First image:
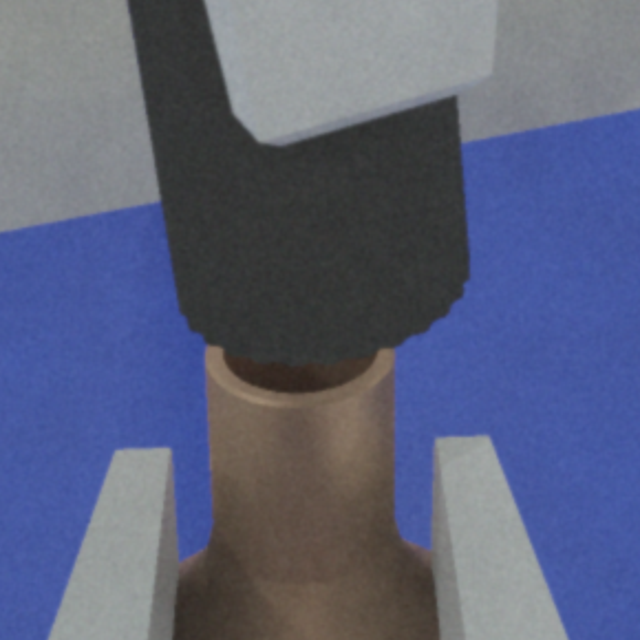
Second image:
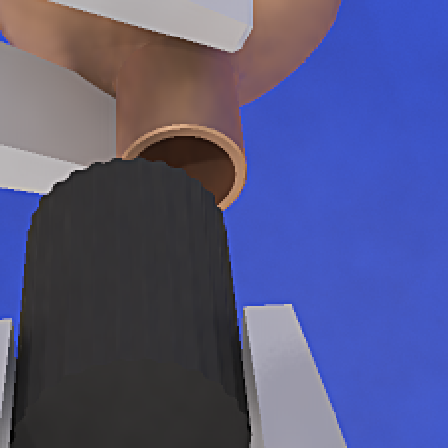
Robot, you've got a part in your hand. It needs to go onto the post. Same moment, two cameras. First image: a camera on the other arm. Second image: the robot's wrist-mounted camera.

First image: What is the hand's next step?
Swing the part's rear end 5 degrees to the right, pivoting on its leading end. Move the part 2.1 mm to the left and 6.8 mm further from the camera. Then guide it straight on.
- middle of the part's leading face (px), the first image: (324, 276)
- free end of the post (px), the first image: (300, 347)
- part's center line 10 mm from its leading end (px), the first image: (311, 168)
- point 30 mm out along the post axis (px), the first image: (294, 30)
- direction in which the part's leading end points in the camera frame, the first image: [0.08, 0.92, 0.38]
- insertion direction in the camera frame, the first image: [-0.01, 0.94, 0.35]
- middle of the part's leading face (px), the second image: (127, 239)
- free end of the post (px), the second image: (182, 177)
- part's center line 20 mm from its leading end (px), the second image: (129, 362)
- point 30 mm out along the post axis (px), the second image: (194, 368)
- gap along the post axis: 11.1 mm
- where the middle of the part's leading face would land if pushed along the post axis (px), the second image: (126, 176)
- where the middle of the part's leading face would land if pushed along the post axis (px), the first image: (325, 392)
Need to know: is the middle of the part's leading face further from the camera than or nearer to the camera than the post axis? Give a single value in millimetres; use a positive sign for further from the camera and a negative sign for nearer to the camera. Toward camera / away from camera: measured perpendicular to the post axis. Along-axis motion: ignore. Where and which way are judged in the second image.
-0.7
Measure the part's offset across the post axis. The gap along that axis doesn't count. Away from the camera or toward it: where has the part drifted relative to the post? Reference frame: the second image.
Toward it
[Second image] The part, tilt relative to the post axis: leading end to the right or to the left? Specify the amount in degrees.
0 degrees
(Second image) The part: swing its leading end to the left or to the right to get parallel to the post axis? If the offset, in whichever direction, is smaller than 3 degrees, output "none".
none
